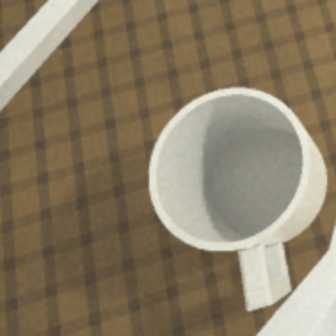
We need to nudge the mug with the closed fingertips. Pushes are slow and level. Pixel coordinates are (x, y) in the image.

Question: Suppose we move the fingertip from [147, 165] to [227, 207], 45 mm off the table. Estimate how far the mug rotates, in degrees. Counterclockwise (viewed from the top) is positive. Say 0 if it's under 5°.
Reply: 41
